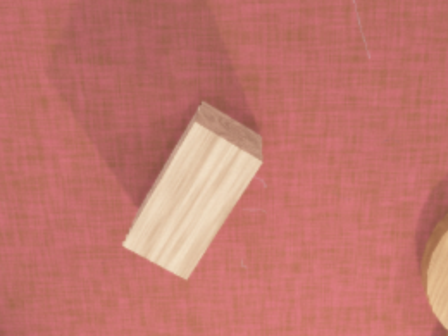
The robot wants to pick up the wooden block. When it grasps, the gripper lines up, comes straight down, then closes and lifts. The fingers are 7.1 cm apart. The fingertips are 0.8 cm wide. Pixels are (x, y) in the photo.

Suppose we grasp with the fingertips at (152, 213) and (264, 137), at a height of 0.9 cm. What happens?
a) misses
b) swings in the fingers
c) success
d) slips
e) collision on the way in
e
